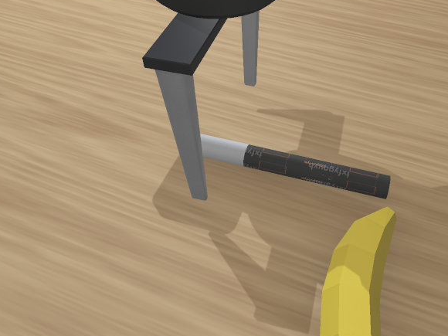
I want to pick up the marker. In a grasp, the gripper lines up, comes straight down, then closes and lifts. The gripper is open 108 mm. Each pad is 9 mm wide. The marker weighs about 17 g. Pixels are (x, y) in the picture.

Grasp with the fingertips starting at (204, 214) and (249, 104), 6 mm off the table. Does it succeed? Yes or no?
Yes
